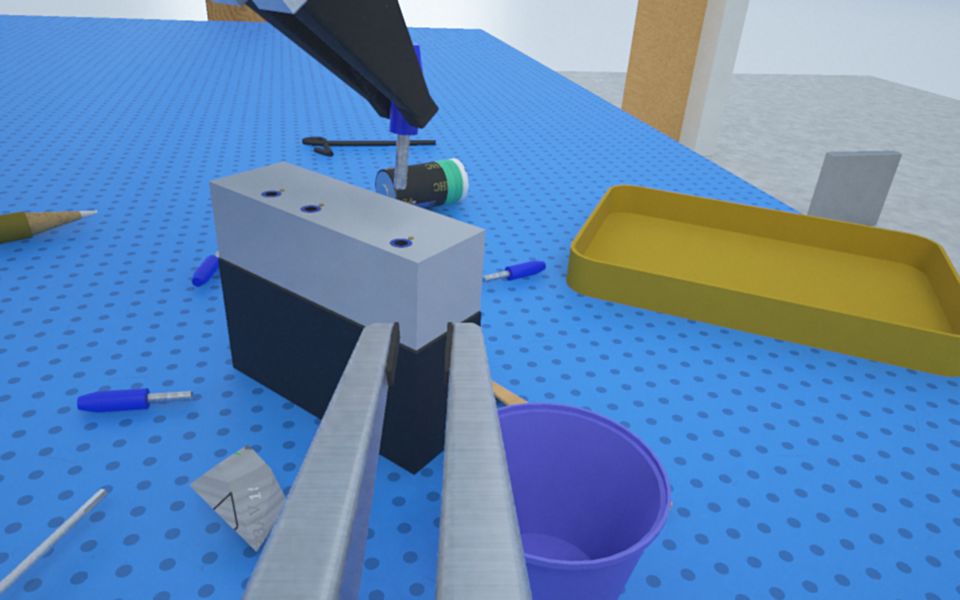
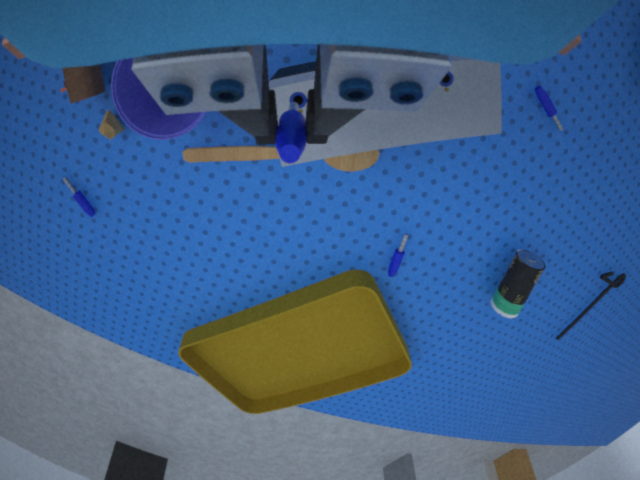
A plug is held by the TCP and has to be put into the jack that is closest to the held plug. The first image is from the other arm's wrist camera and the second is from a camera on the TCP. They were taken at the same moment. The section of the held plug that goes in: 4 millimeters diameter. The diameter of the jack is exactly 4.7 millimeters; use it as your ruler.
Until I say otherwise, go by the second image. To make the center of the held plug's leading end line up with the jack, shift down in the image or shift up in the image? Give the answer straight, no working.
Down

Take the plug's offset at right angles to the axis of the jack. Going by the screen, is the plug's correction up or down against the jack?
The correction is down on the screen.

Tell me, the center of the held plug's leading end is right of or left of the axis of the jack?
Left

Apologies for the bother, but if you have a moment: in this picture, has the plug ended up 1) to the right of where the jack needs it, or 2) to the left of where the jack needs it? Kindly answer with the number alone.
2

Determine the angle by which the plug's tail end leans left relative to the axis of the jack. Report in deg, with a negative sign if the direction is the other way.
-1

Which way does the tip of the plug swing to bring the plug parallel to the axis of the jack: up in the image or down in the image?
Down
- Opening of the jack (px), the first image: (401, 243)
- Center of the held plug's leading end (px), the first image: (399, 188)
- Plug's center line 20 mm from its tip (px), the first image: (404, 125)
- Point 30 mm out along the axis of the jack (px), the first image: (401, 157)
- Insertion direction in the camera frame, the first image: [-0.06, 0.87, 0.48]
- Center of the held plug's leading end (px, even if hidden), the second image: (293, 106)
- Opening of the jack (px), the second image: (298, 100)
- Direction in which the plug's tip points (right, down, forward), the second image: [-0.04, -0.64, 0.77]
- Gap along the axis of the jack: 20 mm
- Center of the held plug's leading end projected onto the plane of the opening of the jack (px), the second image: (295, 97)
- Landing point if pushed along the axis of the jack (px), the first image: (399, 245)

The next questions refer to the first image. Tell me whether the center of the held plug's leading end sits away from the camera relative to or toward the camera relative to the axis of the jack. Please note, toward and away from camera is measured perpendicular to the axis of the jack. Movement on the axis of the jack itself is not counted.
Toward
